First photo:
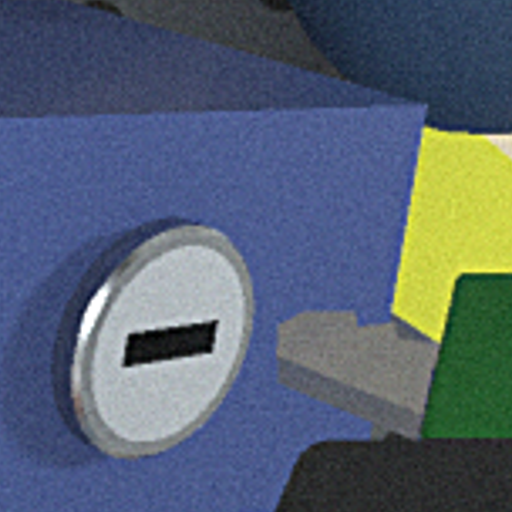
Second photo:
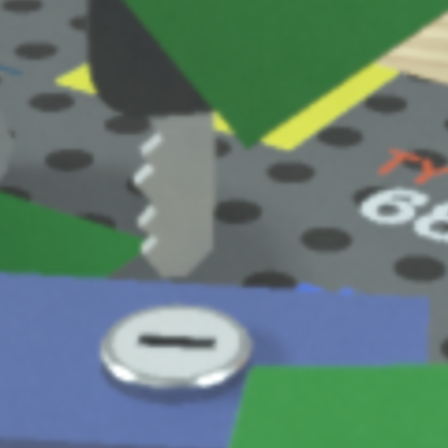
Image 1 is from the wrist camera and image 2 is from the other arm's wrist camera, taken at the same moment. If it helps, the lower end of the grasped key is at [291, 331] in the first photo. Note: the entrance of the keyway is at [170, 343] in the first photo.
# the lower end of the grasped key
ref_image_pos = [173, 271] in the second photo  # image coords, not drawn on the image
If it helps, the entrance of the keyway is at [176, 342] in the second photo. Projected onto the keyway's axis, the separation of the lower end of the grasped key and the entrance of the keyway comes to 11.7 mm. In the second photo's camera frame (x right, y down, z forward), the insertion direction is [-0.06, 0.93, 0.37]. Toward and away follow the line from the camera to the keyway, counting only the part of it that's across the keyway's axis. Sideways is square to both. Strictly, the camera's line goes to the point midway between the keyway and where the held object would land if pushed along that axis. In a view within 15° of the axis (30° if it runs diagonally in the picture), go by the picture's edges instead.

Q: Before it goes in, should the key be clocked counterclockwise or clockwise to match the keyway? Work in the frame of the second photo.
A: clockwise
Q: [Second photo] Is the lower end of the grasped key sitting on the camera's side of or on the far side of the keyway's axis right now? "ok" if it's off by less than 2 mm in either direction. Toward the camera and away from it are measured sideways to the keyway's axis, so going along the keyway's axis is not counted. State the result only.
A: Camera's side
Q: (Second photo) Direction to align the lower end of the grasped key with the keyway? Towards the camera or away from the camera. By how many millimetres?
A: 4 mm away
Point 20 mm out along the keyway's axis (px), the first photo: [368, 426]
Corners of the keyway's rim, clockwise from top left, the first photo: [127, 333], [218, 319], [212, 352], [121, 367]
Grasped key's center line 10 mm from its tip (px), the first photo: [395, 373]
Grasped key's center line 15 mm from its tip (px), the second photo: [174, 150]
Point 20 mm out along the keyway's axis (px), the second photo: [178, 187]
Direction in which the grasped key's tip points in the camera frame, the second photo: [-0.06, 0.93, 0.37]
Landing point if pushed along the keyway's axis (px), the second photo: [172, 362]
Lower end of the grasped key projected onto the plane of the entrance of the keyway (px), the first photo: [179, 287]
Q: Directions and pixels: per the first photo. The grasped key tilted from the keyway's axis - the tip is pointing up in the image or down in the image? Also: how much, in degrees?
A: 0 degrees
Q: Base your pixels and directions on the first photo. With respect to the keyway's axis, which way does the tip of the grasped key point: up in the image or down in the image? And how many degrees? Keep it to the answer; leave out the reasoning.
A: 0 degrees
